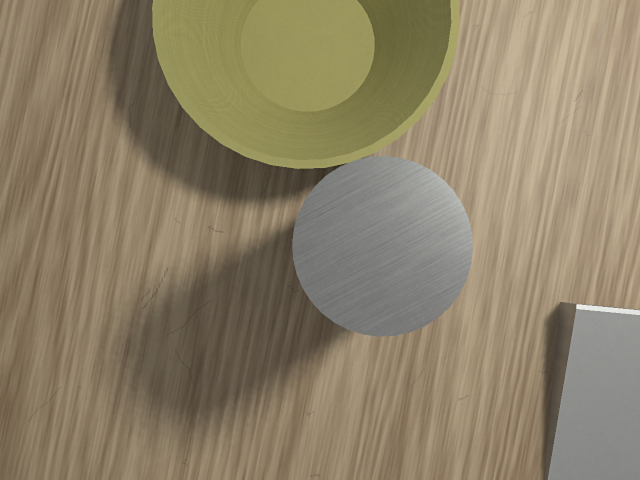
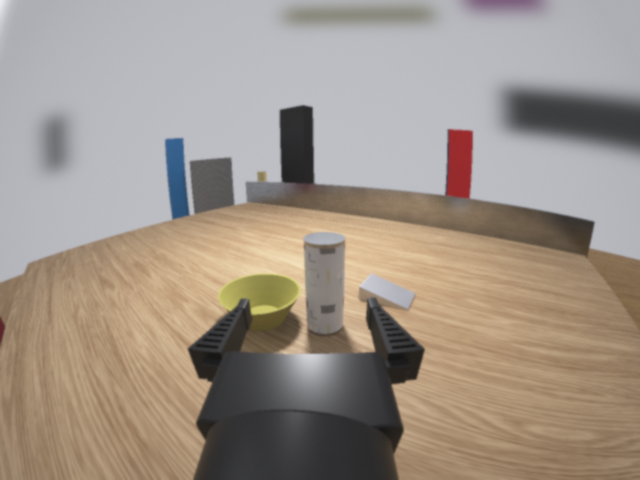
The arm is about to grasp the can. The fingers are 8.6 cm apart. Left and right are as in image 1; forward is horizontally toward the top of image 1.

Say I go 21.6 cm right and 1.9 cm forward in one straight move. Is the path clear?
No.
